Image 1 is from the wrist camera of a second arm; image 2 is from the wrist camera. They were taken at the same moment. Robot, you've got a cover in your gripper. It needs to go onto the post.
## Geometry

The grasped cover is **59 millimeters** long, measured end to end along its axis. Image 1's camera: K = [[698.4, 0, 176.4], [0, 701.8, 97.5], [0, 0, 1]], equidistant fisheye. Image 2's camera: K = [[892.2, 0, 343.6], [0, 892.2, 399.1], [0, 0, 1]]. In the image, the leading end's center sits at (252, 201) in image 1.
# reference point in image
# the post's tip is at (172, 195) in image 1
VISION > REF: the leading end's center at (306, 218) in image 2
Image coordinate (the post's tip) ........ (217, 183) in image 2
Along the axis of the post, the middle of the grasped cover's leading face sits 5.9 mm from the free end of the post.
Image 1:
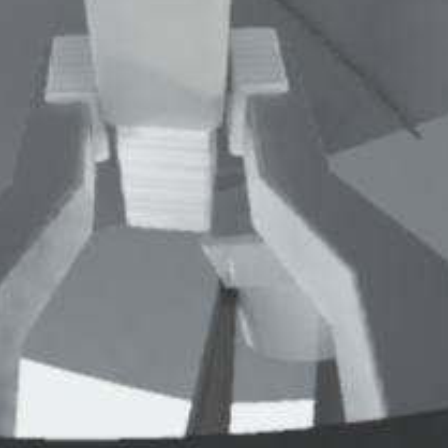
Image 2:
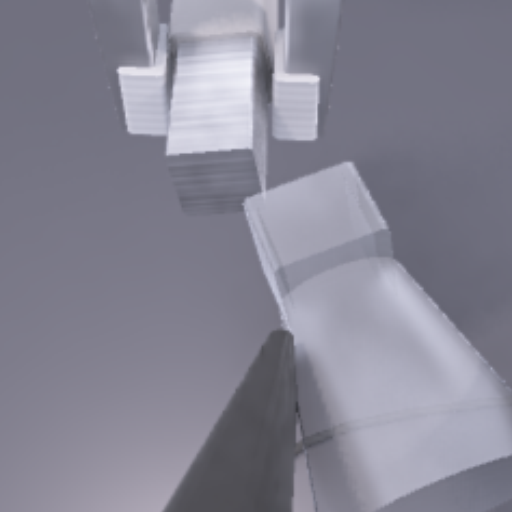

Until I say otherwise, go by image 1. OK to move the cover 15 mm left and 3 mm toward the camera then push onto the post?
Not yet. Swing the cover's rear end 19° left, pivoting on its leading end. Roll it 2° clockwise, as seen from its rear end. Then make that move, and push it straight on.
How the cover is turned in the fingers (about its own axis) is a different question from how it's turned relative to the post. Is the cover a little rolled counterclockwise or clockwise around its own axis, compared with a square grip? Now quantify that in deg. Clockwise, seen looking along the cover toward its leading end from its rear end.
counterclockwise, 6°
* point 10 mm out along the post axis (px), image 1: (174, 225)
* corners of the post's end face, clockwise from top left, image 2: (163, 155), (252, 147), (266, 210), (184, 216)
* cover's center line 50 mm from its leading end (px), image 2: (421, 453)
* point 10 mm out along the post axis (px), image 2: (214, 227)
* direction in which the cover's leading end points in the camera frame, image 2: [-0.35, -0.78, 0.51]
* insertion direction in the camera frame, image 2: [-0.03, -0.86, 0.51]
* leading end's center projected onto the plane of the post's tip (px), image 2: (305, 193)
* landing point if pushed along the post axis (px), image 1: (253, 183)
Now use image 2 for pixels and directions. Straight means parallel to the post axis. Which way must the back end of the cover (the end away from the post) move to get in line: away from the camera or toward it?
Away from the camera
